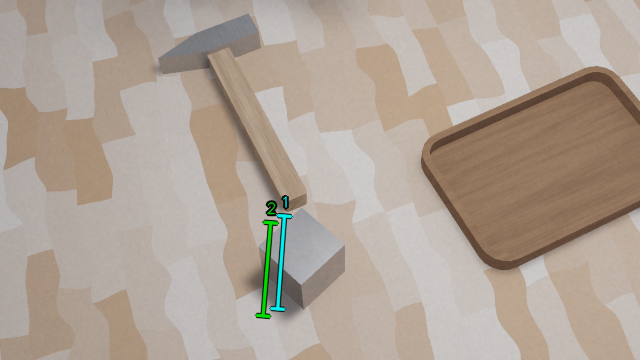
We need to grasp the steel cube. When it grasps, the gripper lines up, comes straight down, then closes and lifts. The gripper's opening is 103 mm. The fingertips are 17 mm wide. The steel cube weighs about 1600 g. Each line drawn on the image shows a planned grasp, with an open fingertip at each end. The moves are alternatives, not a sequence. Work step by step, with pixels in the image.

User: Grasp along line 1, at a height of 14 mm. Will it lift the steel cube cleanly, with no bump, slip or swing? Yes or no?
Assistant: Open fingertips: (277, 308) and (284, 216)
Way in: clear.
The fingers overlap it by 45 mm from their tips.
They meet a corner or a slope.
That's too steep for friction to hold.
Answer: No

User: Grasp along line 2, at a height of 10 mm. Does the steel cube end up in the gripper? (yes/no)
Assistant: Open fingertips: (263, 315) and (270, 222)
Way in: clear.
The fingers overlap it by 48 mm from their tips.
They meet a corner or a slope.
That's too steep for friction to hold.
Answer: no
